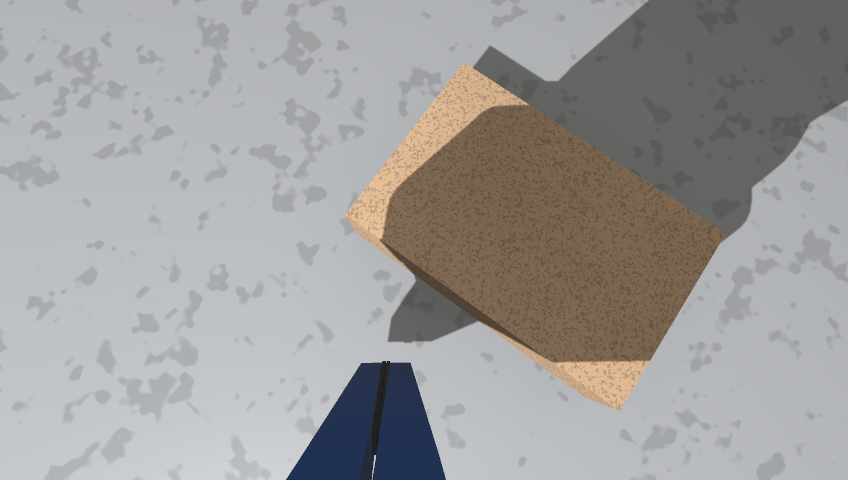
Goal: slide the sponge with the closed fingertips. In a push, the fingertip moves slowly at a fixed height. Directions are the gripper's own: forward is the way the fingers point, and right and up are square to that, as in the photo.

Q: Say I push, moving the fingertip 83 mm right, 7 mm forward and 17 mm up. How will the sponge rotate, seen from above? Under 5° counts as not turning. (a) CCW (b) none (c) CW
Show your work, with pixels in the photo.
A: The push goes from (386, 370) to (630, 311).
In the photo, it goes mostly right.
The center of mass is at (525, 233).
The push's line passes below the center of mass.
Pushing right, below the center of mass, turns it counterclockwise.
Answer: a
